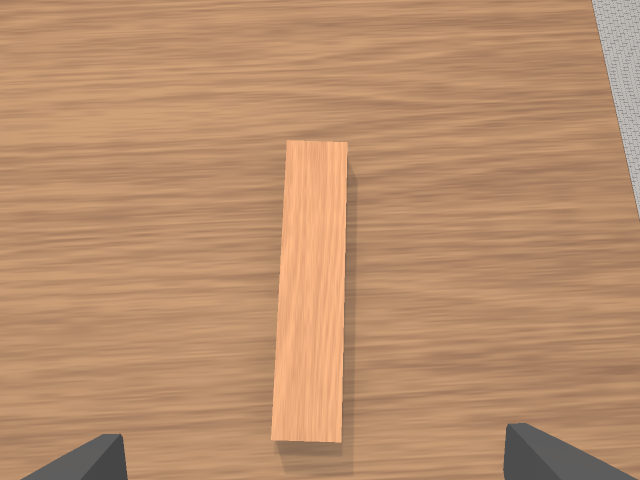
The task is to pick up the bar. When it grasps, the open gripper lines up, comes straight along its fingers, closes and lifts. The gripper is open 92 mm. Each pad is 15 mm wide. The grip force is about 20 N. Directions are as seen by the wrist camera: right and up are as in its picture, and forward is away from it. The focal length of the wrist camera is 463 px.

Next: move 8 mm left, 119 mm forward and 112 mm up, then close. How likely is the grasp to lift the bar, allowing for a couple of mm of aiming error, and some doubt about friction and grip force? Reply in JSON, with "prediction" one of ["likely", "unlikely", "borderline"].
{"prediction": "unlikely"}
